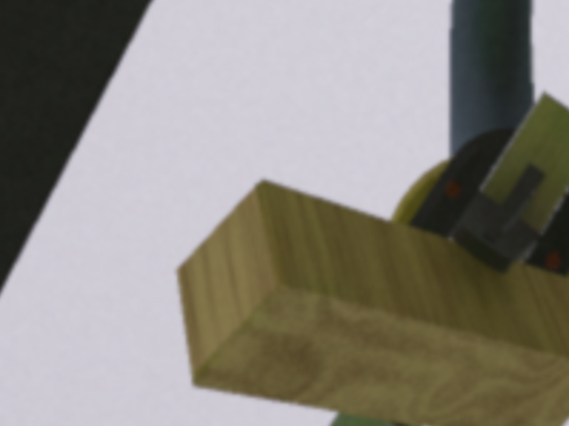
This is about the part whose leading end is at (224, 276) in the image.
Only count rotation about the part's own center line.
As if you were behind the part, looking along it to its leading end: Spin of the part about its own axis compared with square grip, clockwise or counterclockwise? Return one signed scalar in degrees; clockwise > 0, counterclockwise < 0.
-21
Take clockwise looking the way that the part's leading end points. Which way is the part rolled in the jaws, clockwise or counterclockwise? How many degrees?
21° counterclockwise
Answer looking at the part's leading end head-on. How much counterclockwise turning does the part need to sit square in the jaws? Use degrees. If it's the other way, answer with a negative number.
21
